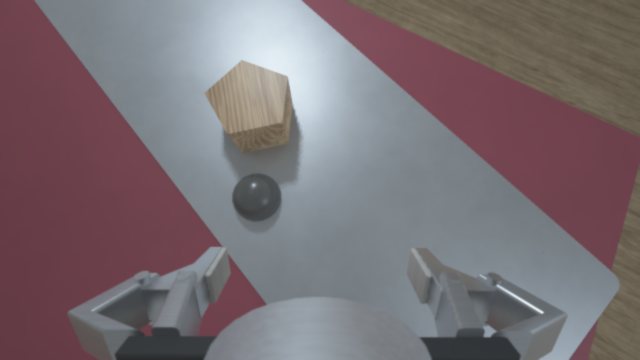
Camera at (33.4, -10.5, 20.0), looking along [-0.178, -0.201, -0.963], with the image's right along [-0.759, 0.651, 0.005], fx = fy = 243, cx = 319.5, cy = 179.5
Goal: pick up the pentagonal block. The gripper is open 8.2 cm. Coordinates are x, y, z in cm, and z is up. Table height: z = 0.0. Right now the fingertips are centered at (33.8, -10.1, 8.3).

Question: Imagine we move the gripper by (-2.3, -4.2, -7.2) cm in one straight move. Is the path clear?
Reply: No.

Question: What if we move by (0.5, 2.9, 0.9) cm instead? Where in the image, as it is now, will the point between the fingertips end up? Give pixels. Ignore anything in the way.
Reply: (358, 329)

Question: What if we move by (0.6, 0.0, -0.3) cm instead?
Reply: (309, 269)
